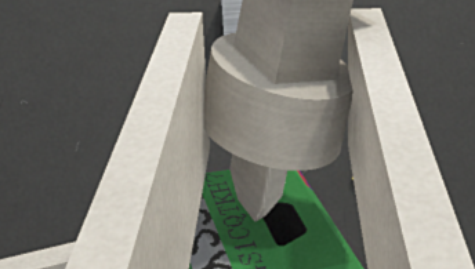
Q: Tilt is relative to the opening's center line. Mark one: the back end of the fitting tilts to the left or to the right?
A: right

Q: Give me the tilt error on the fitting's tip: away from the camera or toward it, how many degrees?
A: Toward the camera, 2°

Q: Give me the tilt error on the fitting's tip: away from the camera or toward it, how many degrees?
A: Toward the camera, 2°

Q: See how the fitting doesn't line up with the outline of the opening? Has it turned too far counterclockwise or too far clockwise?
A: counterclockwise

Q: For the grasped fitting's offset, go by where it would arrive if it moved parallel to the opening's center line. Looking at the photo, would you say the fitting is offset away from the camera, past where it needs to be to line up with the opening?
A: No

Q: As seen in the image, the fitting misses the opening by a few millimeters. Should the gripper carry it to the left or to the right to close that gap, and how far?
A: To the right, 4.6 mm

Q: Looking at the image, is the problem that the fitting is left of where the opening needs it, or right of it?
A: It's left of it.

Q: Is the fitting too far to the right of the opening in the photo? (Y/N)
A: N
